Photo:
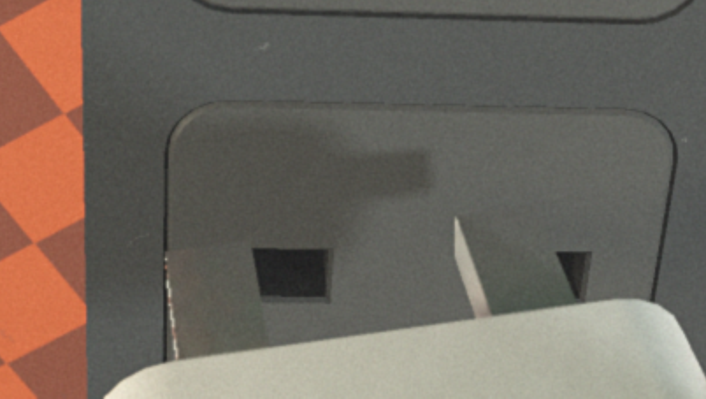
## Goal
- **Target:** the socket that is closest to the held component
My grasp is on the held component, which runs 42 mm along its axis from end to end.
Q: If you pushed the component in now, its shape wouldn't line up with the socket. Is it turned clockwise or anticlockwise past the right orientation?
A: It's turned anticlockwise past it.
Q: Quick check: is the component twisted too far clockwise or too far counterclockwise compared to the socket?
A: counterclockwise
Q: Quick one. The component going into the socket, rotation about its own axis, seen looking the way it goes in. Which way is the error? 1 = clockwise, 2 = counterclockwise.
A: 2
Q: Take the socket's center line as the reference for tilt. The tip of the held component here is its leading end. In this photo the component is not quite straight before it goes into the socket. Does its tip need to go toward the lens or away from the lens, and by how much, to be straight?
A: Away from the lens, 5.0°
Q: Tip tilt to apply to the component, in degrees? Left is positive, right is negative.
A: -6.7°
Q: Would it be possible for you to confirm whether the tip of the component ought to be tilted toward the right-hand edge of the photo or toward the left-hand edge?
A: It ought to be tilted toward the right-hand edge.
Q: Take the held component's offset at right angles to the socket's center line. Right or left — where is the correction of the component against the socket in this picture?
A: Right
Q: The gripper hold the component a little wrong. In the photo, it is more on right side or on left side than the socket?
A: Left side
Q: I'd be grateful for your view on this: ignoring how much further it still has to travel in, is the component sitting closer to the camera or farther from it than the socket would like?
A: closer
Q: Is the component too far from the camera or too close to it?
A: Too close to the camera, by 11 mm.
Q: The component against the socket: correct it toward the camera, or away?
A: away
